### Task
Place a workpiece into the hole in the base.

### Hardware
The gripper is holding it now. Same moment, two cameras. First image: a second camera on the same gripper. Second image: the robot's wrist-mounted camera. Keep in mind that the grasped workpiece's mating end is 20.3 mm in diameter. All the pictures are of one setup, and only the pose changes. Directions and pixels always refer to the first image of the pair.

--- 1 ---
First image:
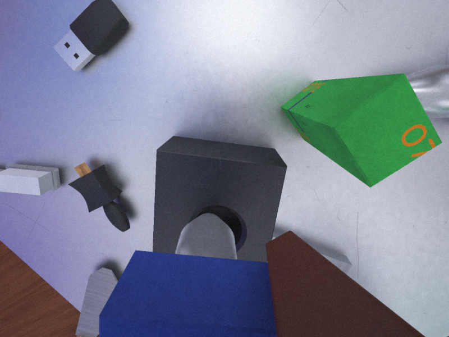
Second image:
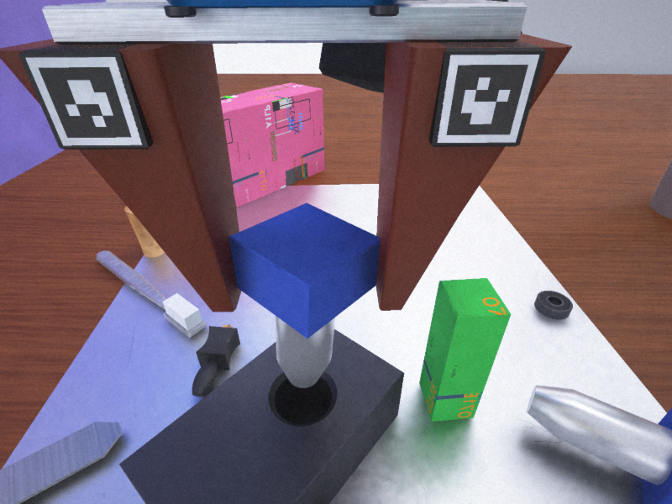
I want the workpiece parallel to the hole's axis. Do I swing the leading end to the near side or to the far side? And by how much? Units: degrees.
3° to the near side

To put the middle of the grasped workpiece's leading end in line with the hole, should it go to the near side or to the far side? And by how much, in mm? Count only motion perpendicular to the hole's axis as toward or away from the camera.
4.5 mm to the far side

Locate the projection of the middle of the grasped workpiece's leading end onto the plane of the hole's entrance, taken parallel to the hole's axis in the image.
x=208, y=222

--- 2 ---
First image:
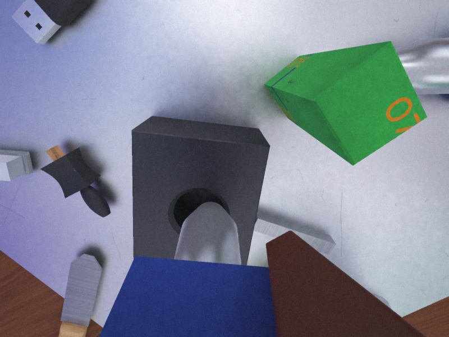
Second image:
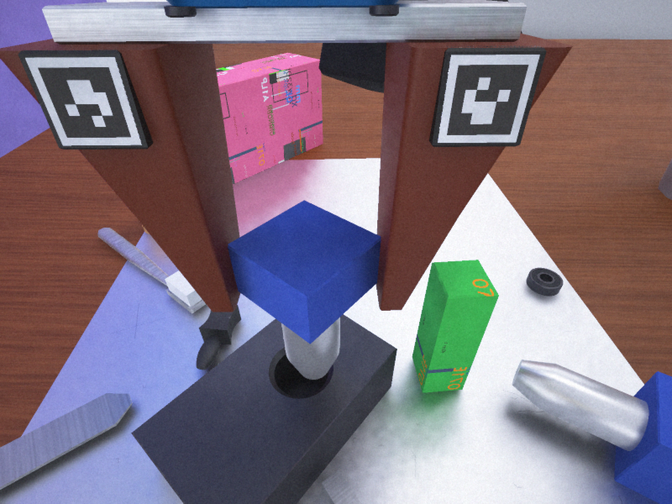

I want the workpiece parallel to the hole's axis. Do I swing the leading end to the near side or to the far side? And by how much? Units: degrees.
0°

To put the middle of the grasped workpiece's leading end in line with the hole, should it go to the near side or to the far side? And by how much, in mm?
2.8 mm to the far side

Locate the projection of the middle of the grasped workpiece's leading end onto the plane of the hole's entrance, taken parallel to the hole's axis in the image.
x=210, y=210
